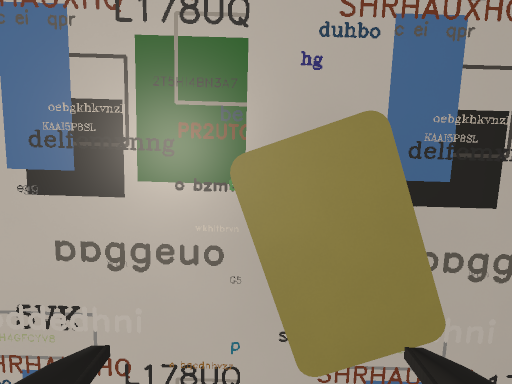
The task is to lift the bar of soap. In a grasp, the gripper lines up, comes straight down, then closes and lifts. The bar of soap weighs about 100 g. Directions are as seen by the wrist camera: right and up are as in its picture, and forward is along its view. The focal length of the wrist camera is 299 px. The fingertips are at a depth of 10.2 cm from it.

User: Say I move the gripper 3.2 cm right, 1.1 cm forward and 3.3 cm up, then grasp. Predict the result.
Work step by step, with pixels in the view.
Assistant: Open fingertips: [209, 249] and [475, 250]
Their height above the table: 1.9 cm
Way in: clear.
The fingers overlap it by 0.7 cm from their tips.
Width at the pads: 6.0 cm
Once gripped, the pads press on it about 20° from head-on.
Weight: about 100 g
Center of mass: [332, 241], 0.2 cm horizontally from the middle of where it's gripped
The pads can hold that.
Answer: It's held firmly, and lifts cleanly.
